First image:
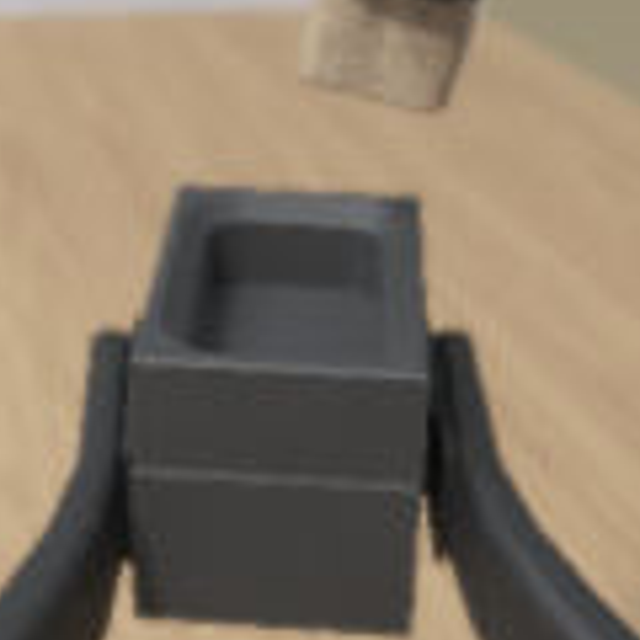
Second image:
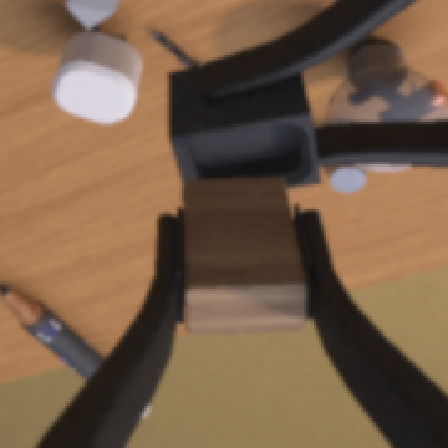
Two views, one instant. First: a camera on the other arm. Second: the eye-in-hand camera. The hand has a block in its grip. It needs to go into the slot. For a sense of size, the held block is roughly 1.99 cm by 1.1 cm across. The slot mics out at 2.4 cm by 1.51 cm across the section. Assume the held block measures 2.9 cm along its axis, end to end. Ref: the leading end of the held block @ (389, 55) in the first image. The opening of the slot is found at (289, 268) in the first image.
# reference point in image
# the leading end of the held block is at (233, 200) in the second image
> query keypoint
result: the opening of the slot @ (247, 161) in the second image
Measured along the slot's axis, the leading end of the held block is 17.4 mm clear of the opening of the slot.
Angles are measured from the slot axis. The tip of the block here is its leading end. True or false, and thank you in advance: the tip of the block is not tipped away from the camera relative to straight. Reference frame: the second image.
False
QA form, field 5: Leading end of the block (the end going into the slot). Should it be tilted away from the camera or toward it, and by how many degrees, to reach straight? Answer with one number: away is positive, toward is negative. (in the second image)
-9°
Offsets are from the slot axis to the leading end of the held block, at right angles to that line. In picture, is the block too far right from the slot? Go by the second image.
No
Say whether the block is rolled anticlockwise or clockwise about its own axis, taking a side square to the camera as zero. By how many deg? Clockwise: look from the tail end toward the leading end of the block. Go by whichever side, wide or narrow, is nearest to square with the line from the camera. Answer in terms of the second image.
Clockwise, 5°
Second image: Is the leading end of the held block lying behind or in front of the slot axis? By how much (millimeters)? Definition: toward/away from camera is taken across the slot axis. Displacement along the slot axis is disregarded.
In front, 6.9 mm
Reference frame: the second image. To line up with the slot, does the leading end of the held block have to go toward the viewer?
No
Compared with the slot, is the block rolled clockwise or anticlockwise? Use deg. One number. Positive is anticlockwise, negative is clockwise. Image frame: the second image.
-10
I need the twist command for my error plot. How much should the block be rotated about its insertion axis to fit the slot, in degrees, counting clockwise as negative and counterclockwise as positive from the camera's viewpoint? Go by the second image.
10°
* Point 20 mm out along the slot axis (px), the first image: (296, 33)
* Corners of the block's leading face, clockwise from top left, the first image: (349, 2), (468, 32), (437, 116), (301, 80)
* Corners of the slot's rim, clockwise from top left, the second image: (186, 146), (297, 127), (305, 177), (199, 194)
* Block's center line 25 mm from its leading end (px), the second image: (243, 290)
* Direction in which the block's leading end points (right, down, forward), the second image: [0.00, -0.50, 0.87]
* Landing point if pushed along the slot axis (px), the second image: (227, 140)
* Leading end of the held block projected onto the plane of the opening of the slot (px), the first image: (379, 254)
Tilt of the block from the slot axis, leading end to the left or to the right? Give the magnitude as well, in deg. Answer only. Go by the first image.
Left, 9°
